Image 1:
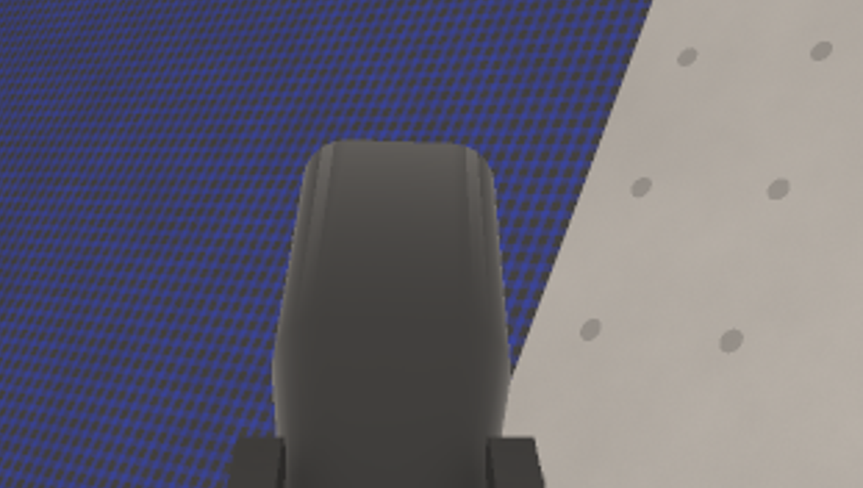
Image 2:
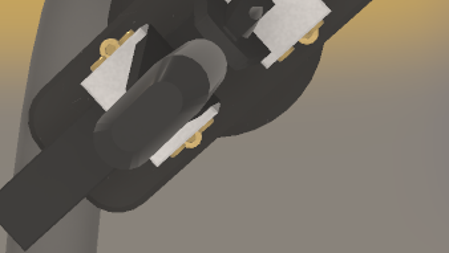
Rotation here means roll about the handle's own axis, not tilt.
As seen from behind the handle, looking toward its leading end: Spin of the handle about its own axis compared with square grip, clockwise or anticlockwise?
clockwise
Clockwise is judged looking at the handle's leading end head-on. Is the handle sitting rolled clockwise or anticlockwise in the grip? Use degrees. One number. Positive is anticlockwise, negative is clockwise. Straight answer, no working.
2
